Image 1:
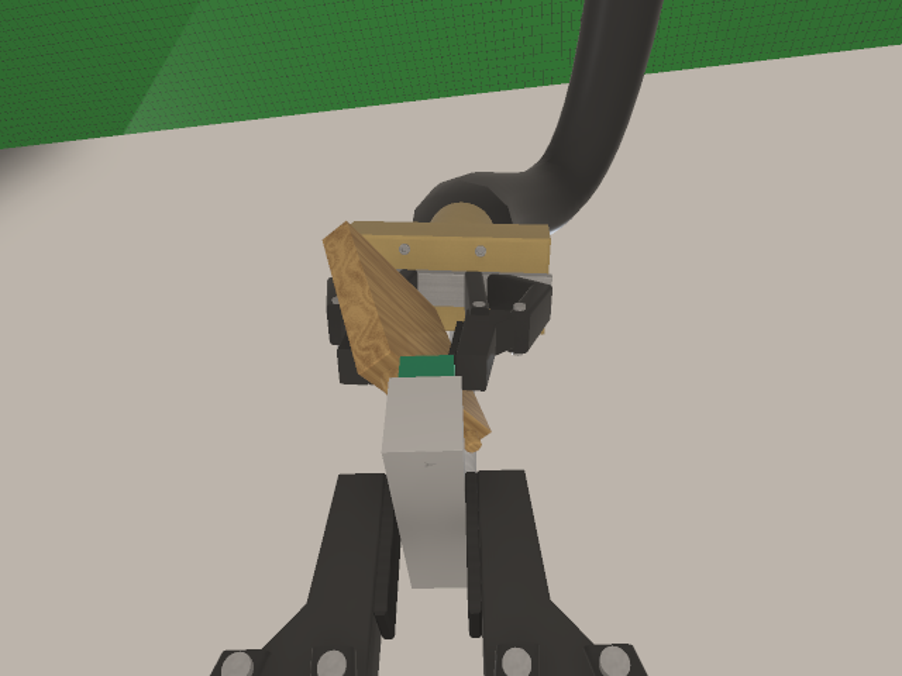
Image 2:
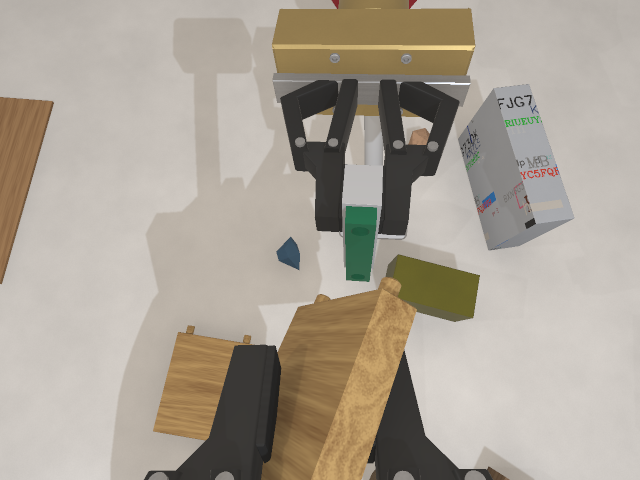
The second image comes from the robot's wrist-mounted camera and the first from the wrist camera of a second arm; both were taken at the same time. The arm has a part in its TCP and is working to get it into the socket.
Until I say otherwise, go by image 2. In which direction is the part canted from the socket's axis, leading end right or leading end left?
Right

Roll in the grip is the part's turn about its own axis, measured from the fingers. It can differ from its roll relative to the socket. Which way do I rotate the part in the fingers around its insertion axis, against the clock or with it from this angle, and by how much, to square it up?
Against the clock, 30.6°

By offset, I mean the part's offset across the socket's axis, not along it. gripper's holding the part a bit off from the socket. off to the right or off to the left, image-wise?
to the left

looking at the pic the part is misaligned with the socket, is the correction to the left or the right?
to the right

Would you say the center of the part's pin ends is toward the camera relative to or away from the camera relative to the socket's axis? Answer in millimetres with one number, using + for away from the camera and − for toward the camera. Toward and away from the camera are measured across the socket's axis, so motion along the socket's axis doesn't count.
-25

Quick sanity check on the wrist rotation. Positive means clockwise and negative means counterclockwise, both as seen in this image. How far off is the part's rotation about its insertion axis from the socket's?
30.5°

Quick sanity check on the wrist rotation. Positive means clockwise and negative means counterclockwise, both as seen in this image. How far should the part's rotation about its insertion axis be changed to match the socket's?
-30.5°
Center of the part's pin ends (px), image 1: (438, 422)
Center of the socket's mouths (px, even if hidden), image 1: (435, 435)
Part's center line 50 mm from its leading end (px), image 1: (398, 315)
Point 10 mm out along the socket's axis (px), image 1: (435, 402)
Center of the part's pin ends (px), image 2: (353, 290)
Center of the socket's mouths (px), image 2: (358, 256)
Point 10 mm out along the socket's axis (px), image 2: (357, 280)
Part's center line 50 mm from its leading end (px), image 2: (287, 452)
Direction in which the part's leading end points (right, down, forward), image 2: [0.39, -0.83, 0.39]
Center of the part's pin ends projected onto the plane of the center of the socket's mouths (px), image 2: (357, 226)
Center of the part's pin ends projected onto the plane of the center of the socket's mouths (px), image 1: (436, 492)

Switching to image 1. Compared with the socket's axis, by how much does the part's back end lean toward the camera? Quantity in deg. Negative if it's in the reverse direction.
-1.3
